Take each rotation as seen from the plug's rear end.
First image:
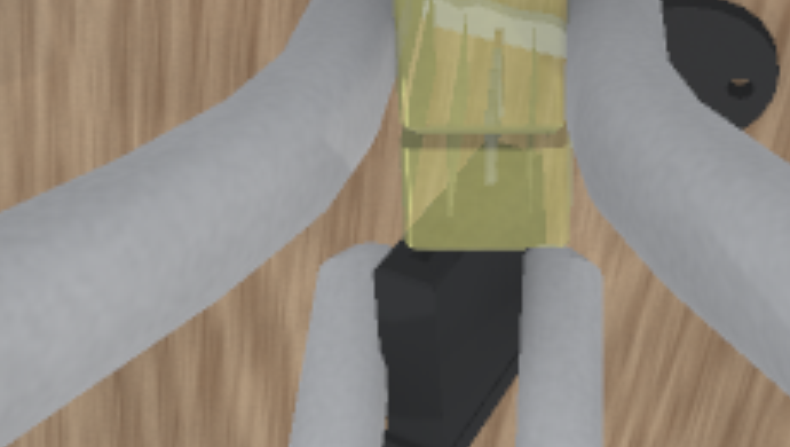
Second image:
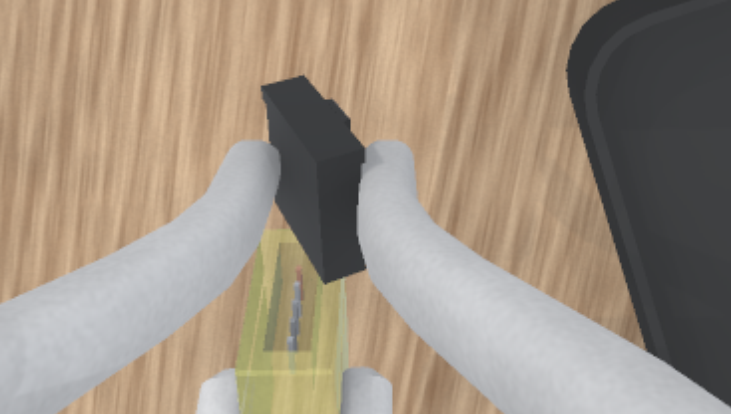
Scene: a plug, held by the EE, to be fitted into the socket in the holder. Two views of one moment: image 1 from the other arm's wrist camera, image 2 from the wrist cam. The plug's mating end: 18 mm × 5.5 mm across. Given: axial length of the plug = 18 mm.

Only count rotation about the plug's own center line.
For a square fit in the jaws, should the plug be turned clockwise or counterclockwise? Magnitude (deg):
26° clockwise
